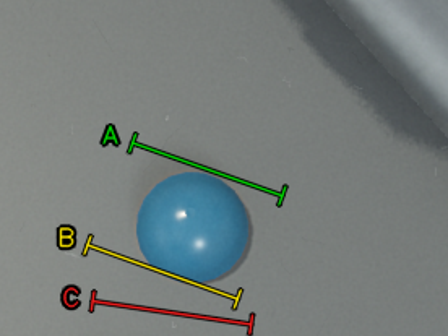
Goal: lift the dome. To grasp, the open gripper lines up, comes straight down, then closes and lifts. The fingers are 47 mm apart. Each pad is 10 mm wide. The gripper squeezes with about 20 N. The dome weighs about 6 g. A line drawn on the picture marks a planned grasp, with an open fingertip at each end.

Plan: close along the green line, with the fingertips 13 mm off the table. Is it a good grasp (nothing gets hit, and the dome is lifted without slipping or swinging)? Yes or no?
No
